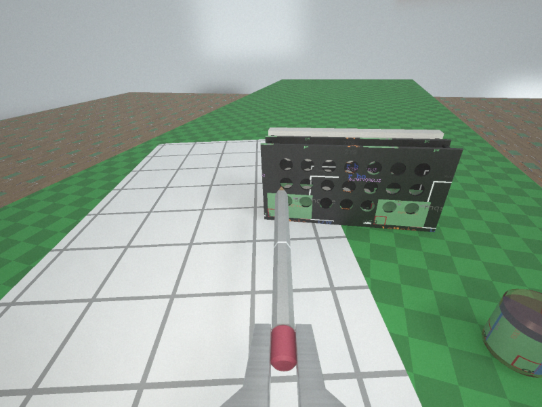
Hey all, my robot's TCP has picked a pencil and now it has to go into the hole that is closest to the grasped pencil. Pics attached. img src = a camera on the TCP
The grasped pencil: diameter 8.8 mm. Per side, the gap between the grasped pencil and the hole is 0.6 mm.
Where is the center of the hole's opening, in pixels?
(286, 183)

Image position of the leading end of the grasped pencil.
(281, 187)

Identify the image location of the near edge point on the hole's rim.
(287, 177)

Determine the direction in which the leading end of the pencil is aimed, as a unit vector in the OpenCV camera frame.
[0.04, -0.50, 0.87]

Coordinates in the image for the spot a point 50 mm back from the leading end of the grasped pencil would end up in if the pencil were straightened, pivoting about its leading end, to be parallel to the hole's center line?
(269, 226)

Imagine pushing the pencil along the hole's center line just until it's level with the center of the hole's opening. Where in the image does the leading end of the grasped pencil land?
(282, 183)

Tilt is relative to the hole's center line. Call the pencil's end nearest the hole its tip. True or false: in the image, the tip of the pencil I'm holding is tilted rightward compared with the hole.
False

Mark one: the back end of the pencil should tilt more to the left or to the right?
left

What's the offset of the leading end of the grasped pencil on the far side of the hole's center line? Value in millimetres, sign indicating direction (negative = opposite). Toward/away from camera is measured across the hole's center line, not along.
1

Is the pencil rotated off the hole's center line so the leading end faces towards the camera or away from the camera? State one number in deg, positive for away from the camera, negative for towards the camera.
2
